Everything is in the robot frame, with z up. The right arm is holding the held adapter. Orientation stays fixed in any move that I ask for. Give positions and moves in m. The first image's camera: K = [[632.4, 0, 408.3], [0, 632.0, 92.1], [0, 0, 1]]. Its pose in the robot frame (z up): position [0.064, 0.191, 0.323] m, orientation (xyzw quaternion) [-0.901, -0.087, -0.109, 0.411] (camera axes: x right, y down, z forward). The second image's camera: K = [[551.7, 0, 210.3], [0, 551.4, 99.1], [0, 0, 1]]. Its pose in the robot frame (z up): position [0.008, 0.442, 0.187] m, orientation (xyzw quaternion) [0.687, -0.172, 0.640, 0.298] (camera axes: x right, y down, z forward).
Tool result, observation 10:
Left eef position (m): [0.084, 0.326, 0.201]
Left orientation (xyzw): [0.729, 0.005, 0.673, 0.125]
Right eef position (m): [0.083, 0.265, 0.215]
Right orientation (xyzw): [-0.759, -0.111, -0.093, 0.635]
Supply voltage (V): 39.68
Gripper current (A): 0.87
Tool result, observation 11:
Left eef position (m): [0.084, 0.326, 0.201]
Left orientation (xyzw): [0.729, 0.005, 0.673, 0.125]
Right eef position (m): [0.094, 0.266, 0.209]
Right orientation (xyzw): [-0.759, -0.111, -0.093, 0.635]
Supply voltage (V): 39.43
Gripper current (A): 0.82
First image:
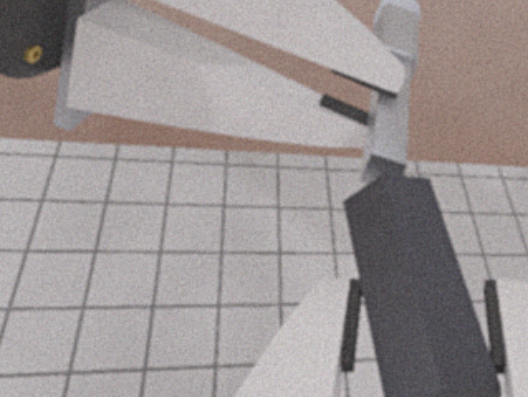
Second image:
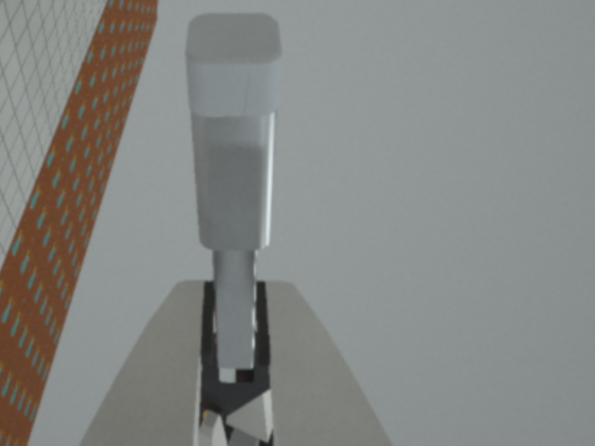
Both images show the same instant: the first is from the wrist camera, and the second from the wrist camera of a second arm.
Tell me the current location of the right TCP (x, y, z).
[0.094, 0.266, 0.209]
